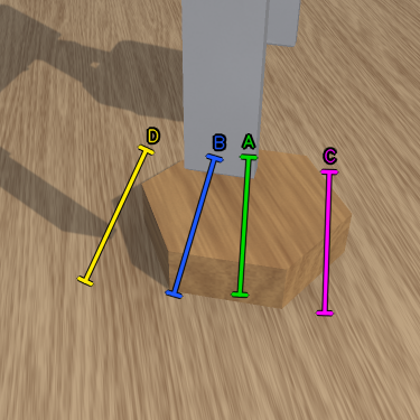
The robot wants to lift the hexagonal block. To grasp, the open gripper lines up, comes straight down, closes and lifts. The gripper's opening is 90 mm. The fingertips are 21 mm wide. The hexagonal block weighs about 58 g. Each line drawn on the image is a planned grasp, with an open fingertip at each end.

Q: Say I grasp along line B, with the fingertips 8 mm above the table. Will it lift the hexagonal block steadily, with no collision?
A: Yes.
